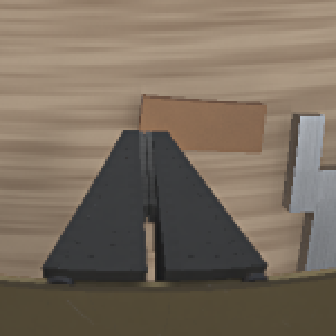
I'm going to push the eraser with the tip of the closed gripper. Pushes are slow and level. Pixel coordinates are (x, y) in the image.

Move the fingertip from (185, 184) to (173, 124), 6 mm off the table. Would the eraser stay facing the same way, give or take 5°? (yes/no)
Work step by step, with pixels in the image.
In the image, it goes mostly up.
The center of mass is at (201, 124).
The push's line passes left of the center of mass.
Pushing up, left of the center of mass, turns it clockwise.
Answer: no
